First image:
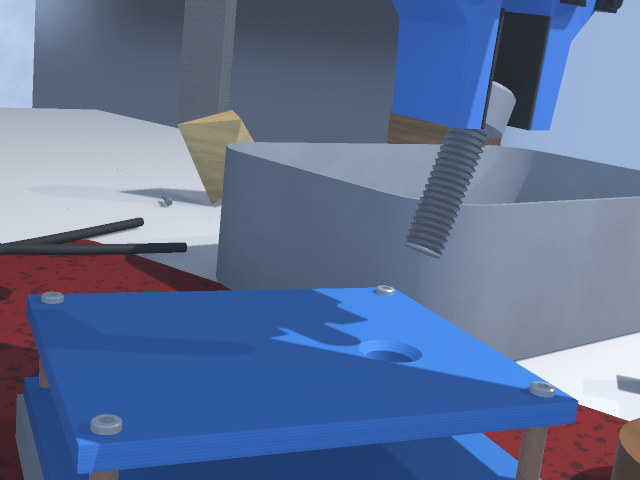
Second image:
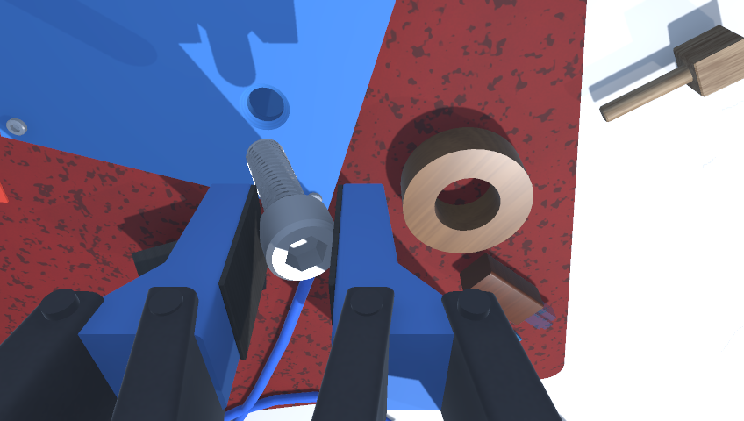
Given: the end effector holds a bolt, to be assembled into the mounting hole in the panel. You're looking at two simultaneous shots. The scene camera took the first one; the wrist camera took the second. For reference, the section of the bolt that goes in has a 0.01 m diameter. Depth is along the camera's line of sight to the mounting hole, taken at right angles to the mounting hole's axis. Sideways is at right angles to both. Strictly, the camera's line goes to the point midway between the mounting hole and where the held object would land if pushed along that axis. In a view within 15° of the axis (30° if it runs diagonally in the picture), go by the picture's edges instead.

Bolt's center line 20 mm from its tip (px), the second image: (282, 195)
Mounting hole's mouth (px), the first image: (390, 350)
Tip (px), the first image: (421, 251)
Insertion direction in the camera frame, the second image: [0.00, -0.59, 0.81]
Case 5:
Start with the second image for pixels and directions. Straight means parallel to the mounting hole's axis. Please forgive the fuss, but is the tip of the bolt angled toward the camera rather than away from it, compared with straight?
No
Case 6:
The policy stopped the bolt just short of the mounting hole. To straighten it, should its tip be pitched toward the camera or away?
Its tip should be pitched toward the camera.
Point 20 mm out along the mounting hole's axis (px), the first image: (400, 268)
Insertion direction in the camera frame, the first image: [-0.10, 0.97, 0.22]
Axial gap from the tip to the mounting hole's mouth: 24 mm
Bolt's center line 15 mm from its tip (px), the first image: (444, 191)
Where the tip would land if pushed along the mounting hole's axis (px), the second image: (279, 113)
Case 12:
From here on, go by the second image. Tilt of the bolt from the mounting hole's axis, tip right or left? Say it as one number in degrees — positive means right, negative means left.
-19
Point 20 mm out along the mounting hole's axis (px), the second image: (250, 140)
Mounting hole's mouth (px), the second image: (264, 107)
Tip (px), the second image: (264, 154)
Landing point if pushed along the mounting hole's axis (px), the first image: (408, 350)
